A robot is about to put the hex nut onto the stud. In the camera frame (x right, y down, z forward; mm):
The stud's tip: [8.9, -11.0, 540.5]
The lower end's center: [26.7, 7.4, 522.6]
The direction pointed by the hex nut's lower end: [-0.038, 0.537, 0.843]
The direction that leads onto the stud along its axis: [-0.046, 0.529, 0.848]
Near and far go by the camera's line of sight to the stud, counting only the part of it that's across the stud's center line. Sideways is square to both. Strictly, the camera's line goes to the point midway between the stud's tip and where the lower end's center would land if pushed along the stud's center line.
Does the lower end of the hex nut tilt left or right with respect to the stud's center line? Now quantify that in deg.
1 degree right
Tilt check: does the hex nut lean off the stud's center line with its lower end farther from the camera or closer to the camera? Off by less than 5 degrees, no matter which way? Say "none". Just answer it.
none
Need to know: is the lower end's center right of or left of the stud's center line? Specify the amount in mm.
20.8 mm right
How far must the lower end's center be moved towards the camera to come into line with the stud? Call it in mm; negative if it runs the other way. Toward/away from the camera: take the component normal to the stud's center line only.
-22.5
